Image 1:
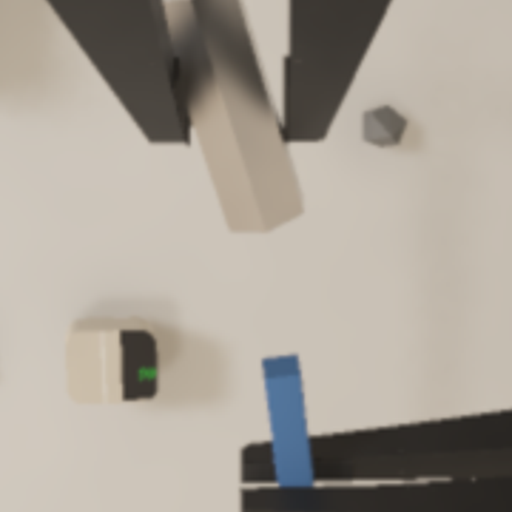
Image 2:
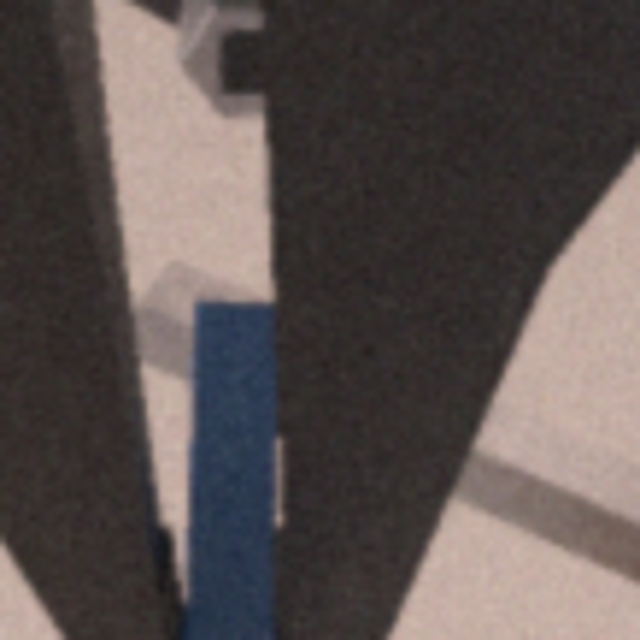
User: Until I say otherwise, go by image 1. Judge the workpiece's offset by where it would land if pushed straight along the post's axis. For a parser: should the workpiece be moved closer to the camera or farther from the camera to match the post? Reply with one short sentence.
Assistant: It should be moved closer to the camera.
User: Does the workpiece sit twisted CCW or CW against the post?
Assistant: It sits twisted 4.6° CW.
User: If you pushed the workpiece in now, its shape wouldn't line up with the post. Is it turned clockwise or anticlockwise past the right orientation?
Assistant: It's turned clockwise past it.
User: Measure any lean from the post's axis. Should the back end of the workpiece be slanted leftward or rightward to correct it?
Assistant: It should be slanted rightward.
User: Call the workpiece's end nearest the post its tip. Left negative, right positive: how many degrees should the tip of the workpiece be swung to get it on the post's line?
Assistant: -10.3°
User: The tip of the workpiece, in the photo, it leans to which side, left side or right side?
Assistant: right
